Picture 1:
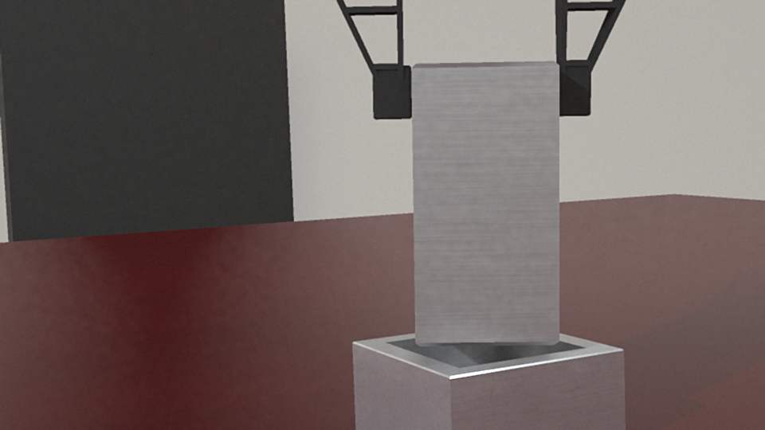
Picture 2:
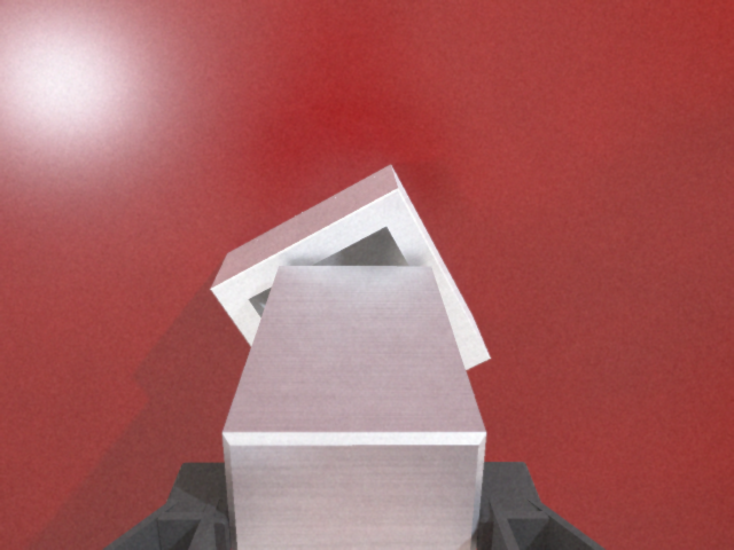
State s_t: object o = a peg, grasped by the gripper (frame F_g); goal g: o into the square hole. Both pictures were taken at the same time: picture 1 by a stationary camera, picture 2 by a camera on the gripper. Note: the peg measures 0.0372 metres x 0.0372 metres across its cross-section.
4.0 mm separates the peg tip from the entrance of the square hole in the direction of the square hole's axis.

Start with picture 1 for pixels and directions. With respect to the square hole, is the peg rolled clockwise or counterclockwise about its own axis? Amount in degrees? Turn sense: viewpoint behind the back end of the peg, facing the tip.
29° clockwise
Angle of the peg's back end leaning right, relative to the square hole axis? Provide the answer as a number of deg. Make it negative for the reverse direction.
1
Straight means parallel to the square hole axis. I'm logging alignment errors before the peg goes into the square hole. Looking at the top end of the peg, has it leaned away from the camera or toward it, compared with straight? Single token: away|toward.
toward
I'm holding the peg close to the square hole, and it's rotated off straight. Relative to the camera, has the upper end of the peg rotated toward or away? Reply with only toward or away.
toward
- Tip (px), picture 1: (482, 330)
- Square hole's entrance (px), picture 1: (483, 345)
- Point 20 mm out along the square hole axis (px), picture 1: (480, 273)
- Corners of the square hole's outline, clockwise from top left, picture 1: (384, 342), (502, 325), (586, 347), (459, 368)
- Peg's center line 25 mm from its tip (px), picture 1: (481, 241)
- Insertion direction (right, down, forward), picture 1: [0.04, 1.00, 0.08]
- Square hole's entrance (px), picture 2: (354, 325)
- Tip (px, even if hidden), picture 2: (355, 332)
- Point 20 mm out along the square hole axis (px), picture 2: (356, 364)
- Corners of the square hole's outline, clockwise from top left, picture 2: (248, 299), (386, 225), (456, 350), (326, 414)
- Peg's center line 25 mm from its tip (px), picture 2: (354, 381)
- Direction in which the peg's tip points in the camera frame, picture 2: [-0.02, -0.35, 0.94]
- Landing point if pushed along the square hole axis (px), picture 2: (354, 325)
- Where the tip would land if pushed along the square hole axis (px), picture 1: (483, 345)
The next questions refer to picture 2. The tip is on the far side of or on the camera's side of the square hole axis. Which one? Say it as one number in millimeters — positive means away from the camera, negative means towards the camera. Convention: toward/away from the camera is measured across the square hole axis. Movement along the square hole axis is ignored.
0
